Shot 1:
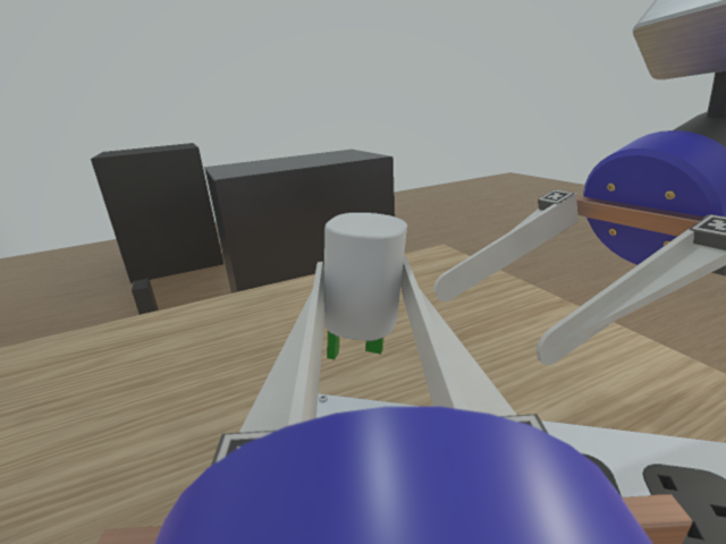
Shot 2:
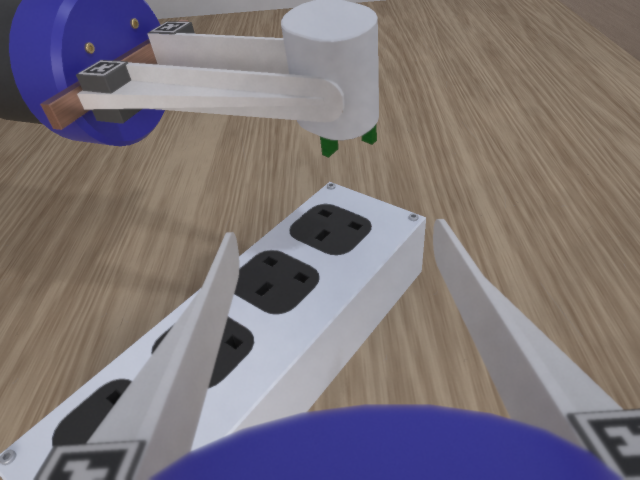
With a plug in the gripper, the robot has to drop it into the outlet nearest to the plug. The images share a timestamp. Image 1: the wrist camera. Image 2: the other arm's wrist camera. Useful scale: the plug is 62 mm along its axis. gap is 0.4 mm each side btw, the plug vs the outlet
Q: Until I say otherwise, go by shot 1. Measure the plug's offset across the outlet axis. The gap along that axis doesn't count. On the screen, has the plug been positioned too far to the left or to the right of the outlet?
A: It has been positioned too far to the right.
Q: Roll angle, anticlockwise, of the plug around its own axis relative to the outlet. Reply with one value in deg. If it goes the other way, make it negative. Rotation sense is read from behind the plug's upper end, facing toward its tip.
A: -2
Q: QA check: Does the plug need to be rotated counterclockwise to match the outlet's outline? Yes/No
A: Yes
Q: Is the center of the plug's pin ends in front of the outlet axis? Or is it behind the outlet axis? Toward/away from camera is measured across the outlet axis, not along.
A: behind
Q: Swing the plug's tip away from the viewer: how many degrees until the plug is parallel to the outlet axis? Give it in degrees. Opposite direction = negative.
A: 1
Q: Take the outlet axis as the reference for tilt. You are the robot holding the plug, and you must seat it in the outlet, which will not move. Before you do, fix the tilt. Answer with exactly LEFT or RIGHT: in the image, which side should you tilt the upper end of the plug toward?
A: LEFT
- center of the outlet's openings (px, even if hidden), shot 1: (361, 454)
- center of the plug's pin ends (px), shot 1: (359, 348)
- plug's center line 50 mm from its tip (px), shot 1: (365, 250)
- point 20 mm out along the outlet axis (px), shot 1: (358, 425)
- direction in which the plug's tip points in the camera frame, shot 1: [-0.05, 0.93, 0.37]
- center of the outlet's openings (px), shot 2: (330, 227)
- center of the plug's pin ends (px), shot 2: (339, 144)
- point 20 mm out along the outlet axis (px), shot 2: (328, 200)
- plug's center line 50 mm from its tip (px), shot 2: (331, 47)
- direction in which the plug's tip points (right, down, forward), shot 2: [0.09, 0.66, 0.75]
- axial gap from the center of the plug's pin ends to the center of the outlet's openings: 59 mm
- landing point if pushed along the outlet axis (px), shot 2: (345, 234)
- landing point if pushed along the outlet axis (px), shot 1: (366, 438)
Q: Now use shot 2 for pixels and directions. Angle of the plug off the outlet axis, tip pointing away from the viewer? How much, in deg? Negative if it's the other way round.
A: 7
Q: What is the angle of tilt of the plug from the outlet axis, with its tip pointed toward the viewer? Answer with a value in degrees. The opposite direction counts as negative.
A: -7
